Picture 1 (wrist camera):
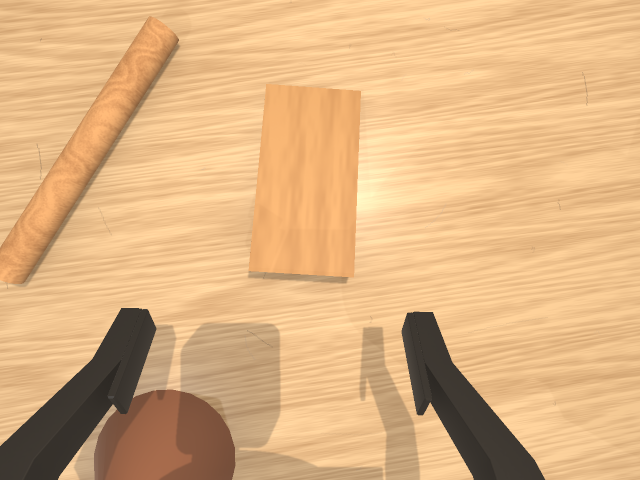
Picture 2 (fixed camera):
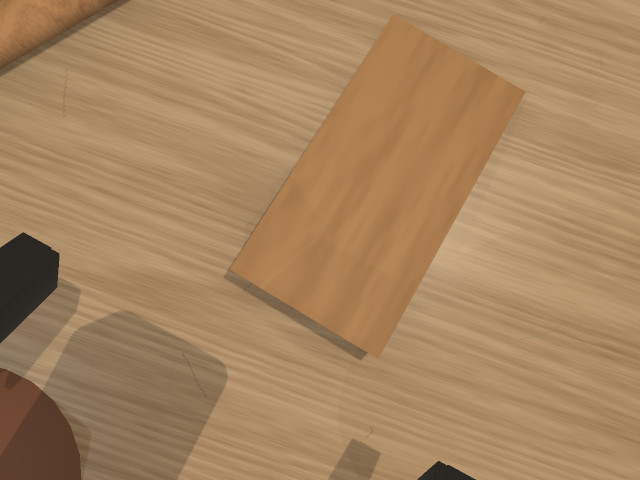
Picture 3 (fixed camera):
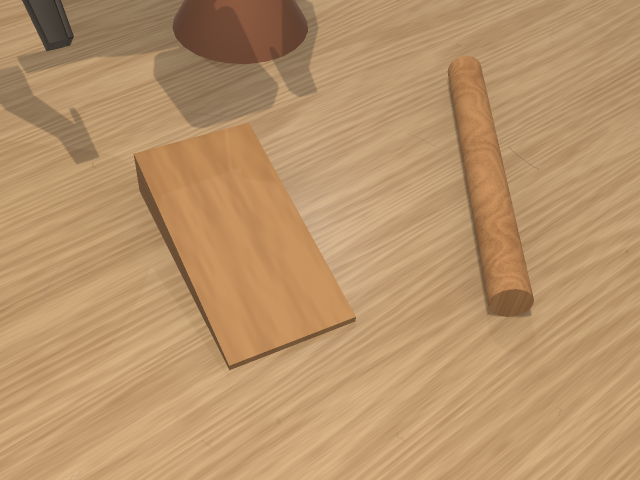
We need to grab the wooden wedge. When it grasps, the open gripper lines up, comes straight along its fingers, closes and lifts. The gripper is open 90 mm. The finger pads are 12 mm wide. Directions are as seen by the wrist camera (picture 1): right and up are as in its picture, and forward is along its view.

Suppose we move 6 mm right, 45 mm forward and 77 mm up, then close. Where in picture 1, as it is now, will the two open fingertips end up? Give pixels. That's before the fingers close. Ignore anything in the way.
(206, 137) and (395, 141)

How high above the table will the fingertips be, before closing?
28 mm

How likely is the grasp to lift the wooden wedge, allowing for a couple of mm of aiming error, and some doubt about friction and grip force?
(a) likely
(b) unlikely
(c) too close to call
b

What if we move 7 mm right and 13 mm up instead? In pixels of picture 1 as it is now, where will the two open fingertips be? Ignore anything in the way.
(171, 280) and (422, 284)

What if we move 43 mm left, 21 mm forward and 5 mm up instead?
(68, 296) and (288, 299)
